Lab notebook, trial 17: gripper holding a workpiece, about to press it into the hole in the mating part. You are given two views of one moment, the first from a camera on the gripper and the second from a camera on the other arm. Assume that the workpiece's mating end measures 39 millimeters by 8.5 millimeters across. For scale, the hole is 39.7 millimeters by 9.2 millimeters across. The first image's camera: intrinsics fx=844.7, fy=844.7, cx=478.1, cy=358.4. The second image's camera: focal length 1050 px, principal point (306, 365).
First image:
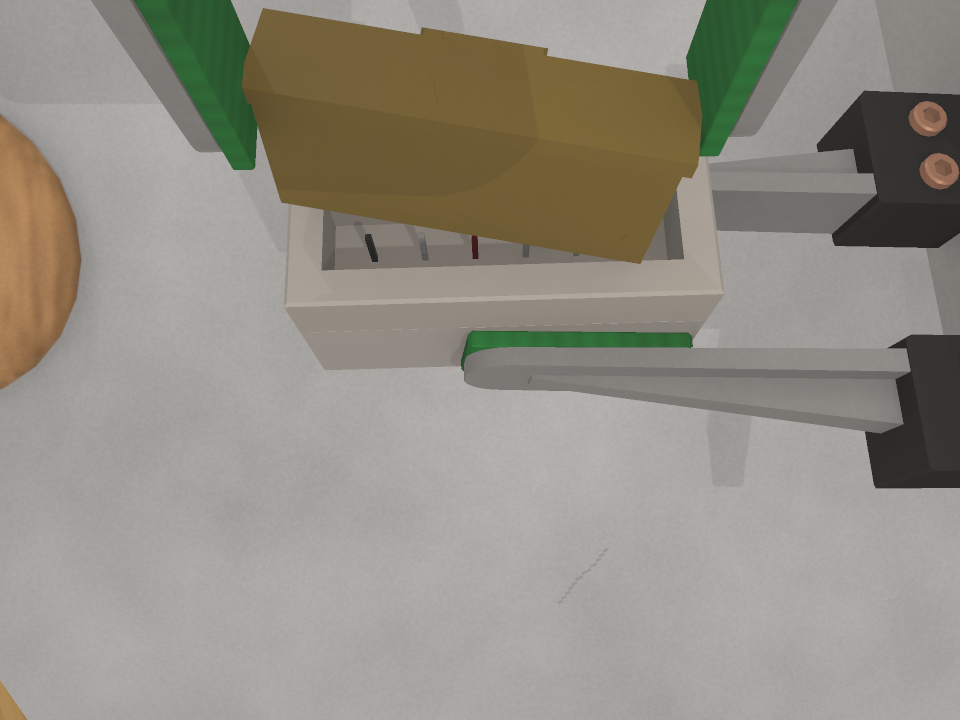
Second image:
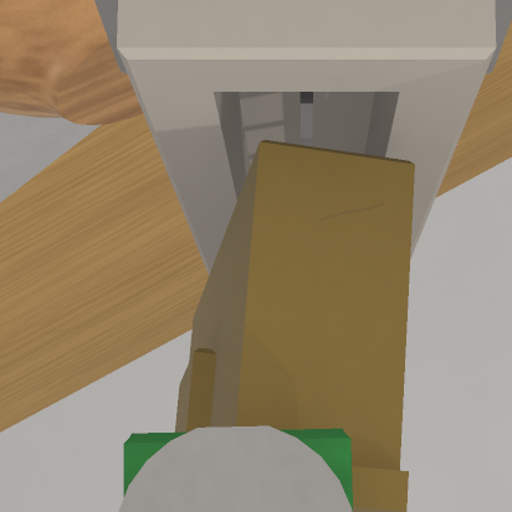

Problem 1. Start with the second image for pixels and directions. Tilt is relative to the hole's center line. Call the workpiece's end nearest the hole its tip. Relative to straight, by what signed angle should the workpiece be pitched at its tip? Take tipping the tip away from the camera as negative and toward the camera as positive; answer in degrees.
+4°
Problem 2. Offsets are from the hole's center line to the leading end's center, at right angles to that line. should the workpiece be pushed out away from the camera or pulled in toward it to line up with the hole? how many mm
pulled in toward the camera, 3.7 mm
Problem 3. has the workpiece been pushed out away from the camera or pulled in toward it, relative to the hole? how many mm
pushed out away from the camera, 3.7 mm
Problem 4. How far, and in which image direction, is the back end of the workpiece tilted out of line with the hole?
4° to the left
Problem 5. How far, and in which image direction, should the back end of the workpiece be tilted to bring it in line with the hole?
4° to the right
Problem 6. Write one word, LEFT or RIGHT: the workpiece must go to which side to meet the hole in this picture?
RIGHT
